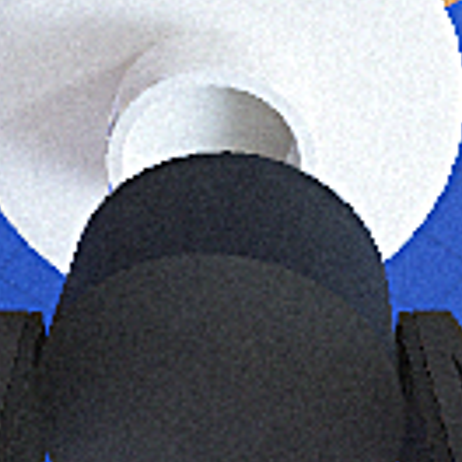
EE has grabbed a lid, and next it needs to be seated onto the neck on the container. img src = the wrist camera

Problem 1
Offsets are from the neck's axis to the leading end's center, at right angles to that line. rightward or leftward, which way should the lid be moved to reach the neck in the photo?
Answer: leftward

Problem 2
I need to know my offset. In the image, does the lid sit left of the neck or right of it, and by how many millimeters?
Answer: Right of it, 2.3 mm

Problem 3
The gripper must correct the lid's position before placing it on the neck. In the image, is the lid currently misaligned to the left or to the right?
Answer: To the right

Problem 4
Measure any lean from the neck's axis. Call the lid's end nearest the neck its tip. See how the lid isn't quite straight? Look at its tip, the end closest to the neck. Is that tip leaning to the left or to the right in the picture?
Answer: Right

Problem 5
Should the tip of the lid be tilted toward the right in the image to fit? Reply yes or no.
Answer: no

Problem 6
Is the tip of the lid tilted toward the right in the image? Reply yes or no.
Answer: yes
